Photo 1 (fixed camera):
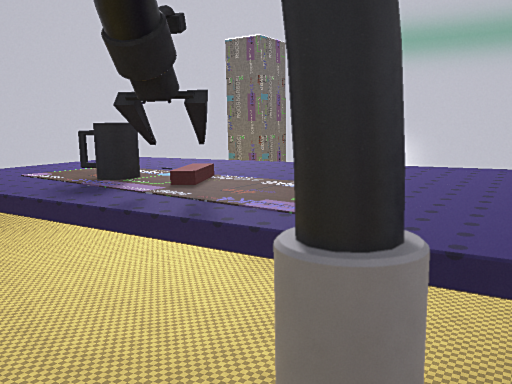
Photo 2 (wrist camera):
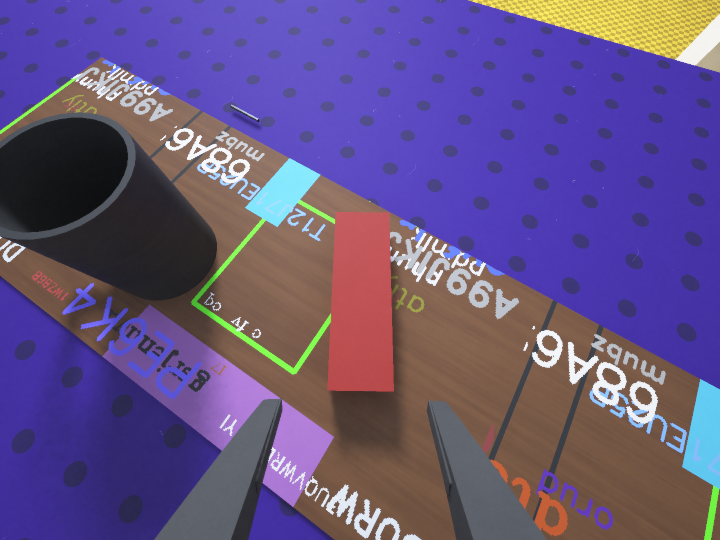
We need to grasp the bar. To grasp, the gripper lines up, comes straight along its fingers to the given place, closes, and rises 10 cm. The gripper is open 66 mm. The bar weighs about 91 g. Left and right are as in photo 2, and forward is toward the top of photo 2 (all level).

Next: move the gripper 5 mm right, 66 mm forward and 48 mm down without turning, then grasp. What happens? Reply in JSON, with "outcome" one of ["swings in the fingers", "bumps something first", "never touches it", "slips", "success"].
{"outcome": "success"}
